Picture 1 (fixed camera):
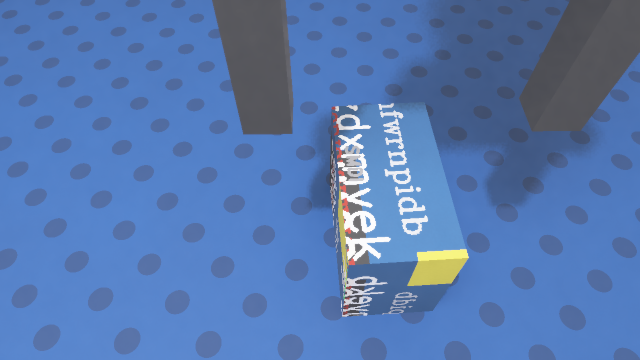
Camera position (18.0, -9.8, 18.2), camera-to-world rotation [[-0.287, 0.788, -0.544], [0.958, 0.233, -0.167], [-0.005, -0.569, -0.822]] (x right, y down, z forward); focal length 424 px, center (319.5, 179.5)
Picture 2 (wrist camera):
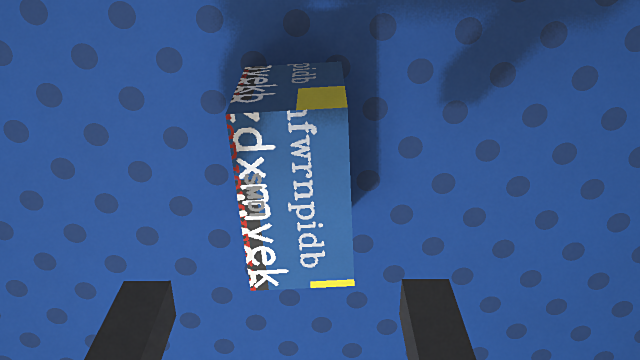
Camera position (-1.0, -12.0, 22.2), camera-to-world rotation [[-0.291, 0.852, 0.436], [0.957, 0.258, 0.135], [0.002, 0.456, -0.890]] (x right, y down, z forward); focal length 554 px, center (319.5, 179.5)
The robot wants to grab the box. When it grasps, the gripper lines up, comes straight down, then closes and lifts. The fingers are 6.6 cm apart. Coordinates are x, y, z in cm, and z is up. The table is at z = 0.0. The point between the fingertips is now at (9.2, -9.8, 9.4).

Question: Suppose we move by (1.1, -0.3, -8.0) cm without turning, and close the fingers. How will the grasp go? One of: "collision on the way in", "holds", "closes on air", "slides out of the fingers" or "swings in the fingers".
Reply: holds

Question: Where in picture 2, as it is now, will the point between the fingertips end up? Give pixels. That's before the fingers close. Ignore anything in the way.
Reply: (282, 194)
